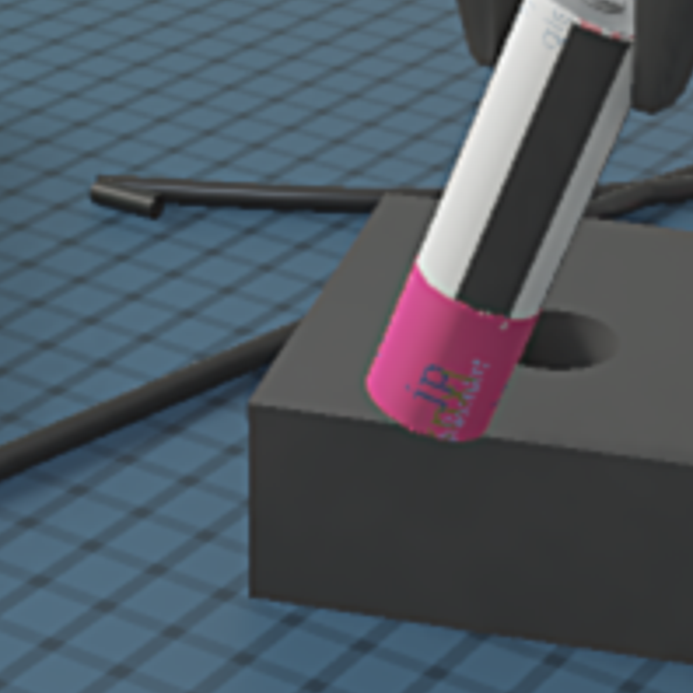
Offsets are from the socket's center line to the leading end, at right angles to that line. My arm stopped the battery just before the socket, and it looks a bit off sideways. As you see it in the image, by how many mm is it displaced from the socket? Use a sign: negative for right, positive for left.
+14.1 mm
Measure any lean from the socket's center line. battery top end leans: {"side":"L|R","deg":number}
{"side":"R","deg":19}
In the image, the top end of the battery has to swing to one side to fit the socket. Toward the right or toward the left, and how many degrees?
Toward the left, 19°
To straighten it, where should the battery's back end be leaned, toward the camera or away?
It should be leaned away from the camera.
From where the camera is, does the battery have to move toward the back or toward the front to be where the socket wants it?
back
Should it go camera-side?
No.
